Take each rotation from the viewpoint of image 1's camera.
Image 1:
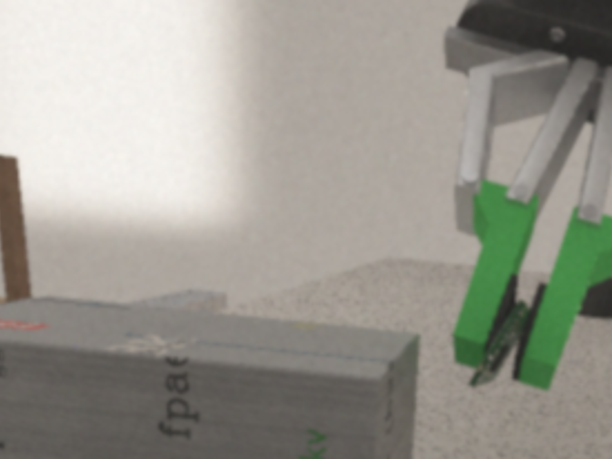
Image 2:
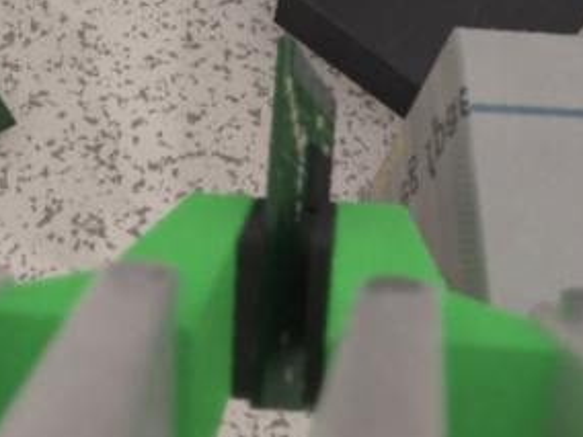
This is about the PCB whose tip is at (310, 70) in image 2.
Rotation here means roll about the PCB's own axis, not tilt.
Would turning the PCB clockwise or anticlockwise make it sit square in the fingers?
anticlockwise
